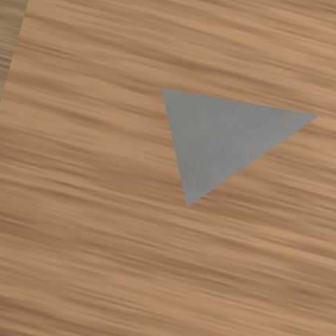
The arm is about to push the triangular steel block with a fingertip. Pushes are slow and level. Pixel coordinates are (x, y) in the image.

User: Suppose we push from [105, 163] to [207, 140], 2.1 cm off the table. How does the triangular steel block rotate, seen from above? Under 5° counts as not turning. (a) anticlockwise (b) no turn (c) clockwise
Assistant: b
